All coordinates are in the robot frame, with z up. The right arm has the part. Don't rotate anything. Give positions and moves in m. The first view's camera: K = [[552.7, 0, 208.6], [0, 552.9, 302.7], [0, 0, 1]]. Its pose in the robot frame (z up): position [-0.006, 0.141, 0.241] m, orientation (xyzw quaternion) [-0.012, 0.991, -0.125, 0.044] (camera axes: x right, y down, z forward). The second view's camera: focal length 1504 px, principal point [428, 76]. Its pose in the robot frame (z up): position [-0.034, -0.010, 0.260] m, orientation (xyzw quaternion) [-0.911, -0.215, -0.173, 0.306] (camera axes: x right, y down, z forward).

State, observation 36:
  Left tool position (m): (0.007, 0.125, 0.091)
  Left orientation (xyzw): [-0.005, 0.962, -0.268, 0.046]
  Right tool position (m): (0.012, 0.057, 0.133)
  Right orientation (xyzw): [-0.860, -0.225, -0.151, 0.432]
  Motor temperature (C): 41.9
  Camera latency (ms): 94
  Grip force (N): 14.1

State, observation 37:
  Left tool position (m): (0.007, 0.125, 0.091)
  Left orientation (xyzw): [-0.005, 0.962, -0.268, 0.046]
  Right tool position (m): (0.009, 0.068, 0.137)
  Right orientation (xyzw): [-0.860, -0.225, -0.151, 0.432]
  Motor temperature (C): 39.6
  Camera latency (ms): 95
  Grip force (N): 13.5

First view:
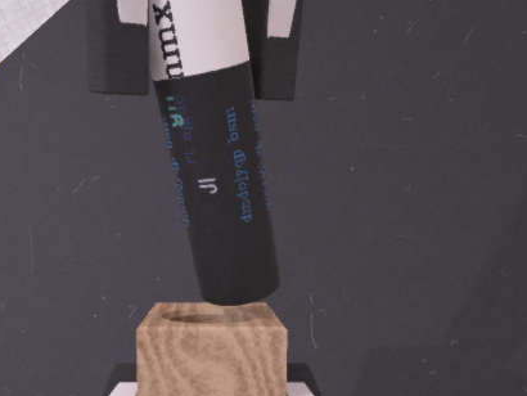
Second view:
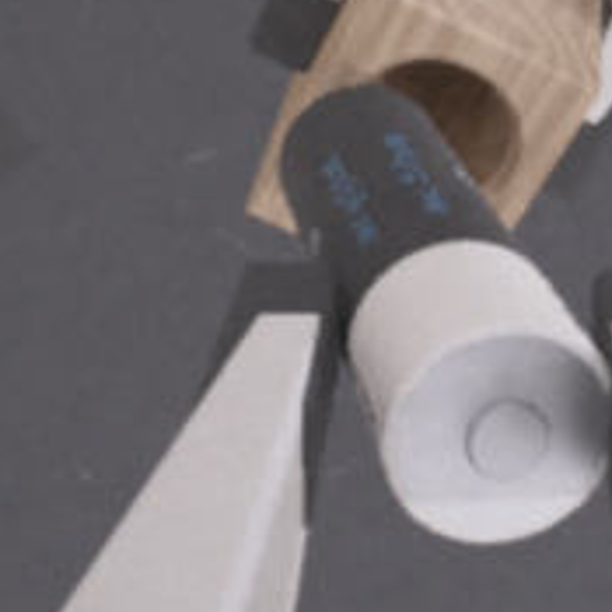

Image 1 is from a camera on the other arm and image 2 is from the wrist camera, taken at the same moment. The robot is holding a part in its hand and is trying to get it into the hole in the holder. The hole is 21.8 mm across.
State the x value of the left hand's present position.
0.007
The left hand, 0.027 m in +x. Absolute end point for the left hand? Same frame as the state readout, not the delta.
(0.034, 0.125, 0.091)
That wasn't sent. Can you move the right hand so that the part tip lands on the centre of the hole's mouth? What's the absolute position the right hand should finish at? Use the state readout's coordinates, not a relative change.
(0.016, 0.076, 0.139)
